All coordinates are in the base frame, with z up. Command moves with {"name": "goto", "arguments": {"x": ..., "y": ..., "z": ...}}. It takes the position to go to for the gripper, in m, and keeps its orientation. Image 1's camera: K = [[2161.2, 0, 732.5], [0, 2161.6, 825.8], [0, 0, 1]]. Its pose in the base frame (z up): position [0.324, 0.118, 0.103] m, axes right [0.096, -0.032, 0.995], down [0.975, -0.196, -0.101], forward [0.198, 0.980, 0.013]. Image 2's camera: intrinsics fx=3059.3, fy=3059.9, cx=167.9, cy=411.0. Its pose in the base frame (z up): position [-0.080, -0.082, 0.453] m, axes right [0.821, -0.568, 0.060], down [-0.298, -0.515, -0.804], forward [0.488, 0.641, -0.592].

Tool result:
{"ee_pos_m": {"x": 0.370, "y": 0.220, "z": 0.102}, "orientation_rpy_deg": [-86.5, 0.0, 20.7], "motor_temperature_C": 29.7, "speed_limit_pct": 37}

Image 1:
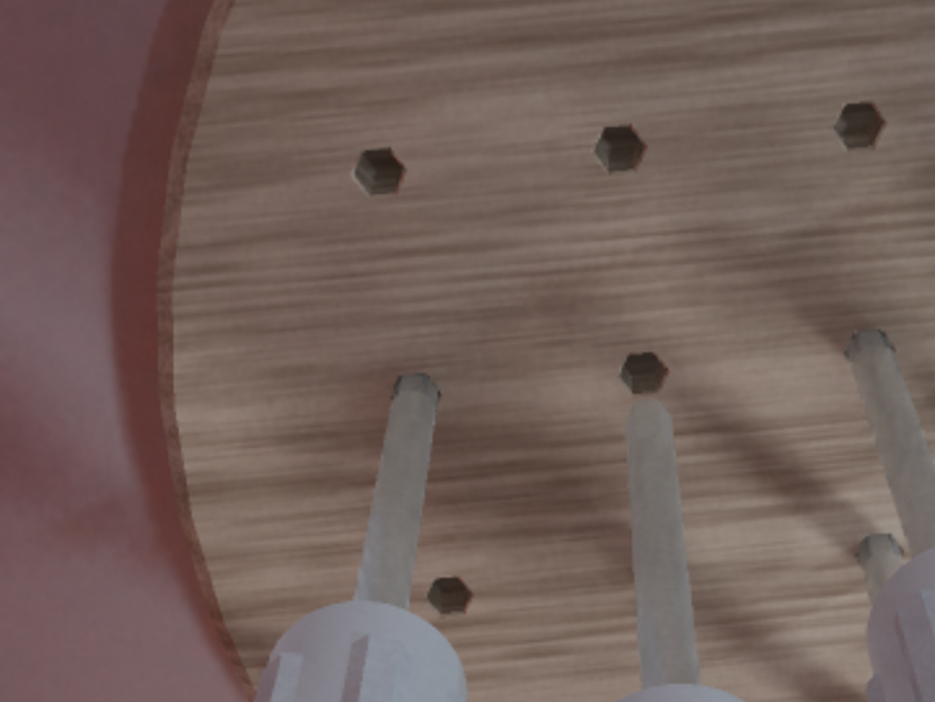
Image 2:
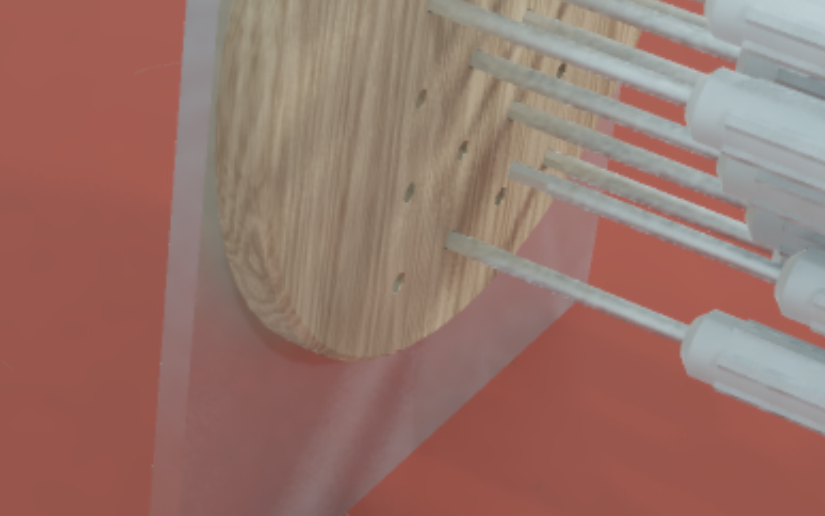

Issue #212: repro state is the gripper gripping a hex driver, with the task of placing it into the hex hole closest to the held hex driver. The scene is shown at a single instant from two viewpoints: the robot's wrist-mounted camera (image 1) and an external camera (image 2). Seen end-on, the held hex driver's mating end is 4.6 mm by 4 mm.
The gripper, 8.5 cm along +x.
{"name": "goto", "arguments": {"x": 0.455, "y": 0.220, "z": 0.102}}
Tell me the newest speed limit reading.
37%
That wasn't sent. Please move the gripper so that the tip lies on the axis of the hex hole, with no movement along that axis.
{"name": "goto", "arguments": {"x": 0.370, "y": 0.220, "z": 0.102}}
